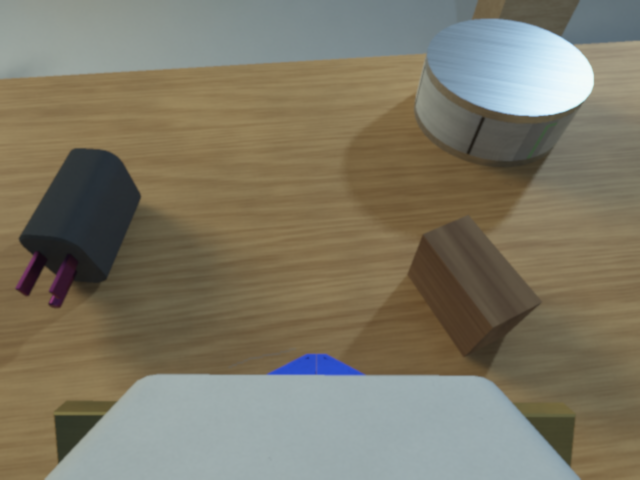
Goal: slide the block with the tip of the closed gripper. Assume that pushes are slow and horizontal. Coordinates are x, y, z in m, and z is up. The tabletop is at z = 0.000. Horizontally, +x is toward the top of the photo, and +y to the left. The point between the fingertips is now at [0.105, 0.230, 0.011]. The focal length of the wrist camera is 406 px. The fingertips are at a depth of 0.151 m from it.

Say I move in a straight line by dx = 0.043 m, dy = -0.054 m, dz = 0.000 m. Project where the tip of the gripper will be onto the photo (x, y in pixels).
[443, 261]

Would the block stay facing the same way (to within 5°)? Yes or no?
No

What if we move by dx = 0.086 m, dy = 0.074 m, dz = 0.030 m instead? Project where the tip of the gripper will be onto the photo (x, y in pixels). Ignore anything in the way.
[144, 138]

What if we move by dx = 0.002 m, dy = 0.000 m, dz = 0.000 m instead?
[316, 355]
